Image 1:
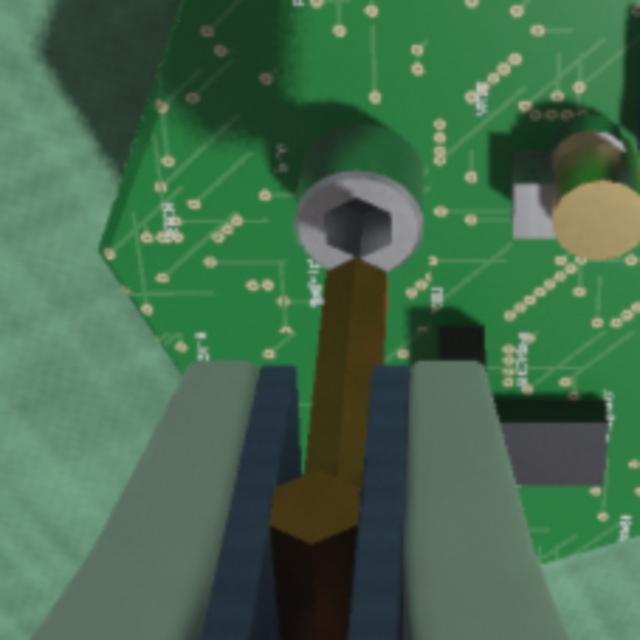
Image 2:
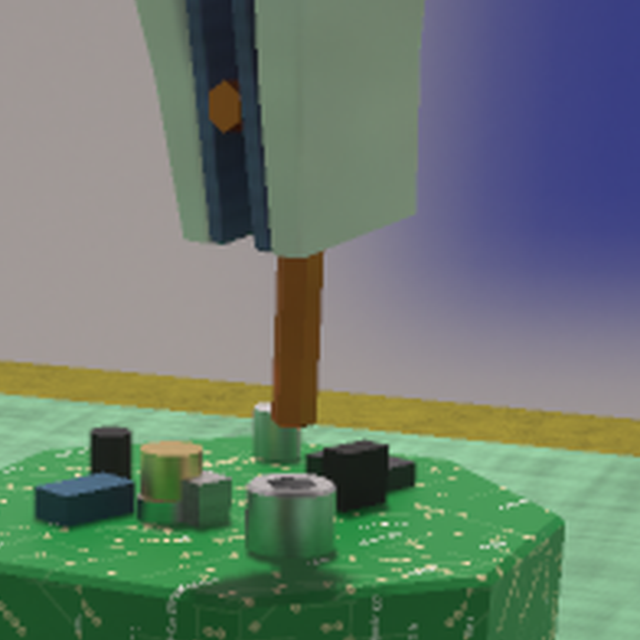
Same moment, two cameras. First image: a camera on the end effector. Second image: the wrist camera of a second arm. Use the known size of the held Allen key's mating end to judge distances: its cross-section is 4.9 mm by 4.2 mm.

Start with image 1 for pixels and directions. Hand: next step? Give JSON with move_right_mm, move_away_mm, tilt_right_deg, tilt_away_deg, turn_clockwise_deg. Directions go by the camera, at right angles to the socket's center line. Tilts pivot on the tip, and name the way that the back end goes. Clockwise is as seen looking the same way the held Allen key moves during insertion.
{"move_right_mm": -0.2, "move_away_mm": -0.1, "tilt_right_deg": 0, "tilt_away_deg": 0, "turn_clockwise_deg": 0}
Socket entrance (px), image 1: (358, 228)
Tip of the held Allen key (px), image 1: (357, 282)
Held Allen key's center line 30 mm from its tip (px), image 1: (329, 625)
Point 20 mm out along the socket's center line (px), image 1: (342, 415)
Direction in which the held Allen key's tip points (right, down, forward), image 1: [-0.01, -0.55, 0.84]
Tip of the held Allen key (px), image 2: (293, 424)
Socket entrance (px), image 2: (291, 483)
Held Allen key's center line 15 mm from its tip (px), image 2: (299, 278)
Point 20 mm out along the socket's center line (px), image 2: (299, 291)
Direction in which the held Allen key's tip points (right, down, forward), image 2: [-0.01, 0.93, 0.37]
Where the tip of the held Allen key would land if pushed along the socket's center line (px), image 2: (291, 482)
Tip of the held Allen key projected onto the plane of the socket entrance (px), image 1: (361, 230)
